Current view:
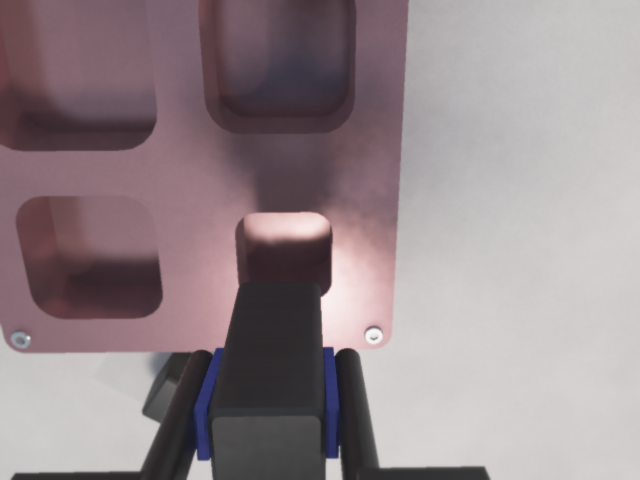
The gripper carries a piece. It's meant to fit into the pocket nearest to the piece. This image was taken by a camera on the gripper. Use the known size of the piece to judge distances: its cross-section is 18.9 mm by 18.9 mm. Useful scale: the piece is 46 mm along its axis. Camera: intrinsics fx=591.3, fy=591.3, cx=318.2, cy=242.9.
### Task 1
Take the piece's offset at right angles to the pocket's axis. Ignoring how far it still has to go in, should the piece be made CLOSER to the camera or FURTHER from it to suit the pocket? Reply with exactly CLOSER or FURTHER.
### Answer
CLOSER

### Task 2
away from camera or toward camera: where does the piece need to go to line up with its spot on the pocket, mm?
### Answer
toward camera, 1.7 mm
